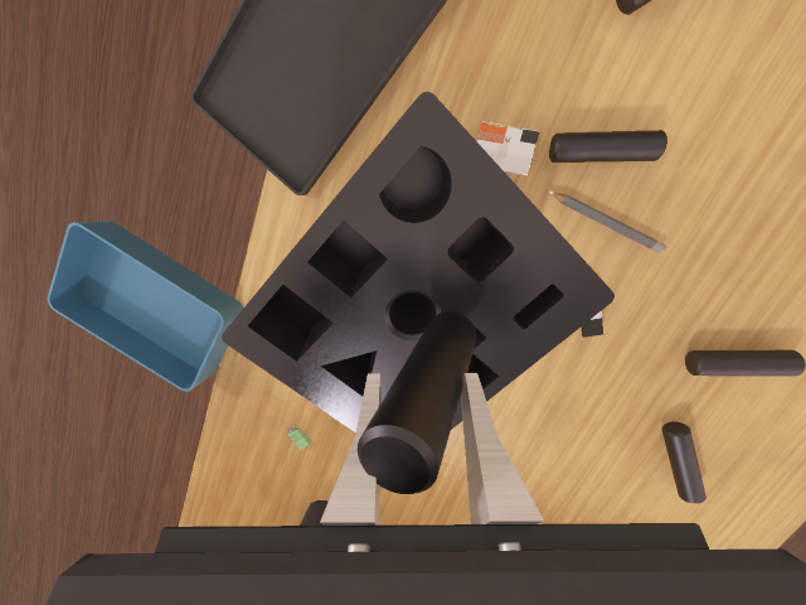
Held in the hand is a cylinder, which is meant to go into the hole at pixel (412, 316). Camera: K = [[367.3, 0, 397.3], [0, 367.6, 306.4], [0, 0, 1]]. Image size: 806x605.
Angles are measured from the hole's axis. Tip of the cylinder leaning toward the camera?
No
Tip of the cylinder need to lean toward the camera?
Yes
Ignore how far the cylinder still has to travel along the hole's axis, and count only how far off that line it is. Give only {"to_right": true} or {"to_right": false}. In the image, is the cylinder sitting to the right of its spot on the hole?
{"to_right": true}
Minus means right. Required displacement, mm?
15.7 mm
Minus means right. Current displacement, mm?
-15.7 mm
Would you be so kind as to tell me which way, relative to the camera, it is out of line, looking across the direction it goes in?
Away from the camera
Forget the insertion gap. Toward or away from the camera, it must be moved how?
Toward the camera
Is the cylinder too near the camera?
No
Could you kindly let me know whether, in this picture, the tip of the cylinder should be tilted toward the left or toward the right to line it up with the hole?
The tip should be tilted toward the left.
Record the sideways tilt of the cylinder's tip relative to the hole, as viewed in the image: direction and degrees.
Right, 17.7°
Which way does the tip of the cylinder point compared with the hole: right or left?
Right
